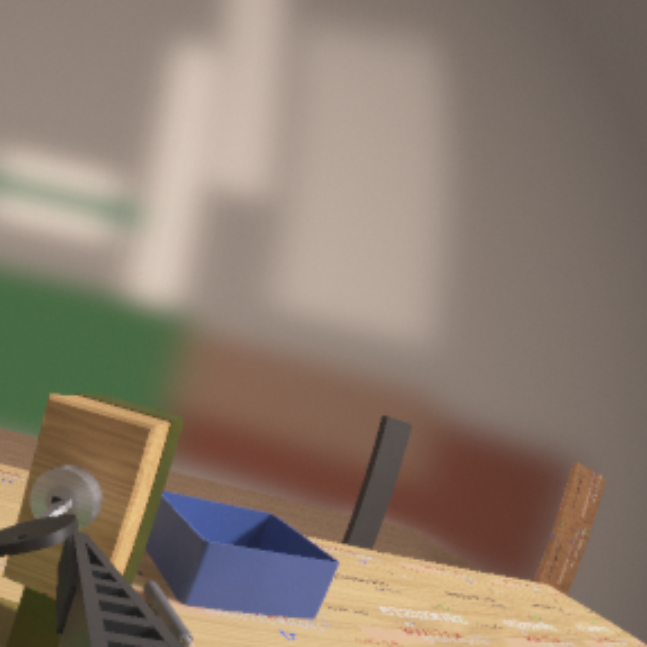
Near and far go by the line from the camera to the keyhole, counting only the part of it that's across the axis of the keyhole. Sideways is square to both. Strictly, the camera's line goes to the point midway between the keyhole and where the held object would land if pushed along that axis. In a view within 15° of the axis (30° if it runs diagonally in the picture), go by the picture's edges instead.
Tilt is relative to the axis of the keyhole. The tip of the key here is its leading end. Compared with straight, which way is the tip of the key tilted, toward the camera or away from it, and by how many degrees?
Away from the camera, 5.1°
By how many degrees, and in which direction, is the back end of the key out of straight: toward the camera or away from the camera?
5.1°, toward the camera
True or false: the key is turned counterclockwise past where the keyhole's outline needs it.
True
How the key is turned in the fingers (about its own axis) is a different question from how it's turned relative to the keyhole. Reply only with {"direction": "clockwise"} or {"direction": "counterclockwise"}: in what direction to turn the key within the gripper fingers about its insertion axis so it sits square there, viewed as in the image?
{"direction": "clockwise"}
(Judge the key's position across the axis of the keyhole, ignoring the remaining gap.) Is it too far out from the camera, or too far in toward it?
Too far in toward the camera, 1.9 mm.
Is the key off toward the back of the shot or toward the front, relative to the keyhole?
Toward the front
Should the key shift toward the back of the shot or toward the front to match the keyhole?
Toward the back
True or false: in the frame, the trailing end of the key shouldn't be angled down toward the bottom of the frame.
True
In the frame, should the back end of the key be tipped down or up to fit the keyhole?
up
